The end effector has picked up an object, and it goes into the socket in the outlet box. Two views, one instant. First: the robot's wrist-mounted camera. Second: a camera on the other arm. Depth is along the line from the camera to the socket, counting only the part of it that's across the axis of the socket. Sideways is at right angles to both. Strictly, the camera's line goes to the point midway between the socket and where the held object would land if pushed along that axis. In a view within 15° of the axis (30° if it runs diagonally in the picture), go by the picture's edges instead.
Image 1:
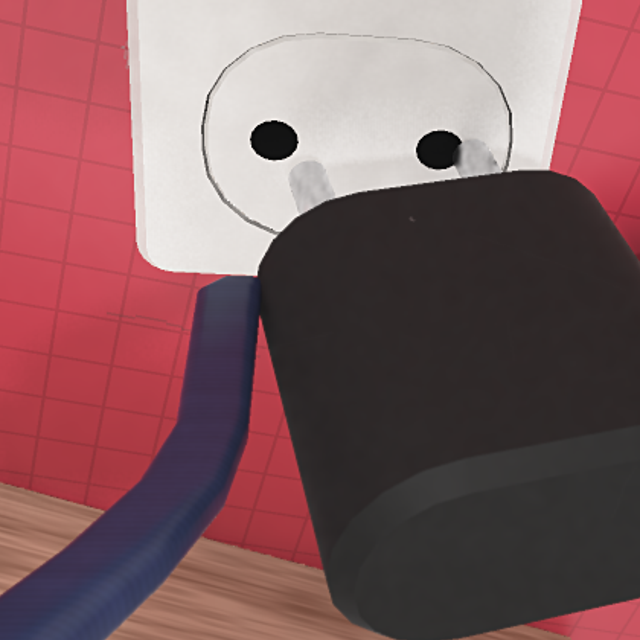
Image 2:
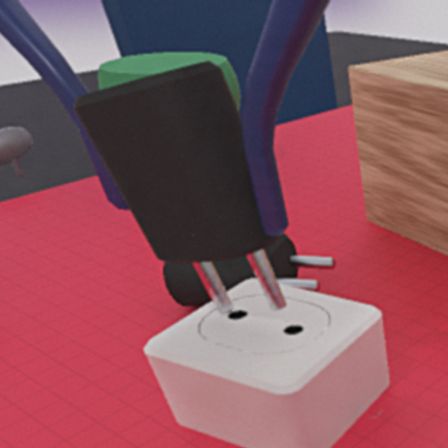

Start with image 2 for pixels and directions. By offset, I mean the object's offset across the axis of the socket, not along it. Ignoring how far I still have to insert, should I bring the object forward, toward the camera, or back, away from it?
I should bring it forward.

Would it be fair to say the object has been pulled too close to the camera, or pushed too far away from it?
pushed

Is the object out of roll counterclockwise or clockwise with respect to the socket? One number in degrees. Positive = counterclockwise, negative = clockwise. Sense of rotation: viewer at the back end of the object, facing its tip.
4

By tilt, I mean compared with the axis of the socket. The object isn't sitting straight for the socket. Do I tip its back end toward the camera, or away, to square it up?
Toward

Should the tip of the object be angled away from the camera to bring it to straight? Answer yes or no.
yes

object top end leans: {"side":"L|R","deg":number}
{"side":"L","deg":9}

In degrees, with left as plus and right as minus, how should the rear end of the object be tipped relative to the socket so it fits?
-9°
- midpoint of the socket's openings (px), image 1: (357, 145)
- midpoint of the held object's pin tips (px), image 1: (389, 163)
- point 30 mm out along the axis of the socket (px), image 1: (358, 323)
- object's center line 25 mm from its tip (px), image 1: (454, 308)
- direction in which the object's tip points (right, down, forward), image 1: [-0.25, -0.55, 0.80]
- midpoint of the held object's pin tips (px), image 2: (252, 309)
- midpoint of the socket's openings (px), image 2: (265, 322)
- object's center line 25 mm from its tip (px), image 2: (207, 215)
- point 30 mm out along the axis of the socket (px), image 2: (233, 208)
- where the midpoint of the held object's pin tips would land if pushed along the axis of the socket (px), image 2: (255, 318)
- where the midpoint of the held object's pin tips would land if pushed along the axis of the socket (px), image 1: (388, 150)

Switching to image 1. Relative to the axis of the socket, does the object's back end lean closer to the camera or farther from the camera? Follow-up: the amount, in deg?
1° farther

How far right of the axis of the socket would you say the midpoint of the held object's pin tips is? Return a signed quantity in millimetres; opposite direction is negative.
3.6

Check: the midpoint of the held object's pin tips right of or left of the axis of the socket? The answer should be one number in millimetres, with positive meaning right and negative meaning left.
3.6
